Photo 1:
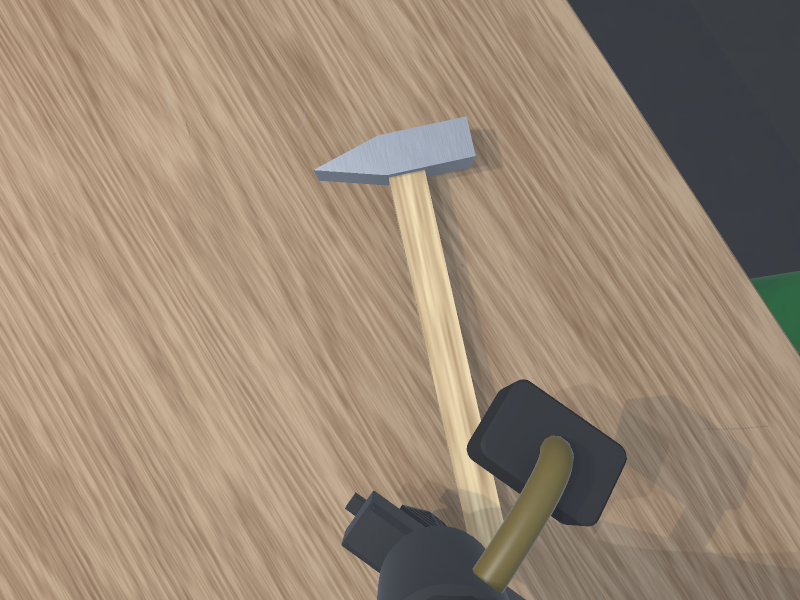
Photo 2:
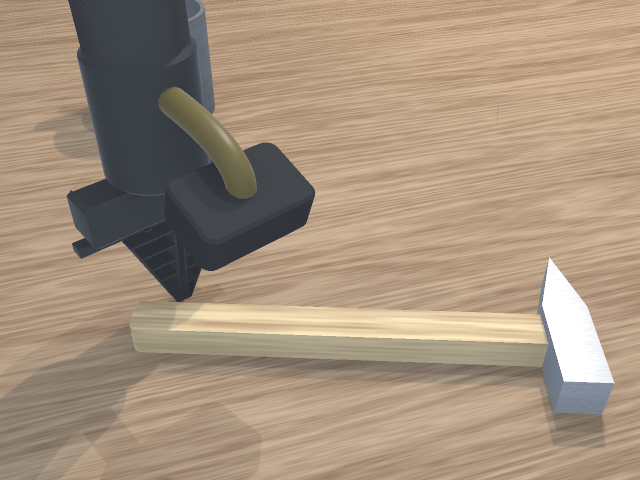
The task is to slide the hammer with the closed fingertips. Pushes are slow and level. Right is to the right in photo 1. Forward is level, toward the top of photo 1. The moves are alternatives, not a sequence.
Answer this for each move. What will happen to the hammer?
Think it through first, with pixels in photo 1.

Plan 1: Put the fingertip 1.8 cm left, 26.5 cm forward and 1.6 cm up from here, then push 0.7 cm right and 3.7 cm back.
Center of mass: [412, 182]
Path: [400, 99] to [411, 156]
Looking along the push, its line passes 0.1 cm left of the center of mass.
That leaves almost no lever to turn it.
Answer: It slides along with almost no turn.

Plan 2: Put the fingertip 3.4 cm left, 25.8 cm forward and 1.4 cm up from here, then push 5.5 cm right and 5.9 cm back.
Center of mass: [412, 182]
Path: [375, 110] to [462, 203]
Looking along the push, its line passes 1.3 cm left of the center of mass.
Pushing on the left turns it clockwise.
Answer: It slides, and turns clockwise by about 20° (seen from above).

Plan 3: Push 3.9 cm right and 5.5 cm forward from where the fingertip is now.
Center of mass: [412, 182]
Path: [429, 523] to [490, 434]
Looking along the push, its line passes 13.2 cm right of the center of mass.
Pushing on the right turns it counterclockwise.
Answer: It slides, and turns counterclockwise by about 15° (seen from above).

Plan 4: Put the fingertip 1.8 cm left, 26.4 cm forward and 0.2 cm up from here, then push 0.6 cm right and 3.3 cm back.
Center of mass: [412, 182]
Path: [400, 109] to [409, 160]
Looking along the push, its line passes 0.1 cm left of the center of mass.
That leaves almost no lever to turn it.
Answer: It slides along with almost no turn.
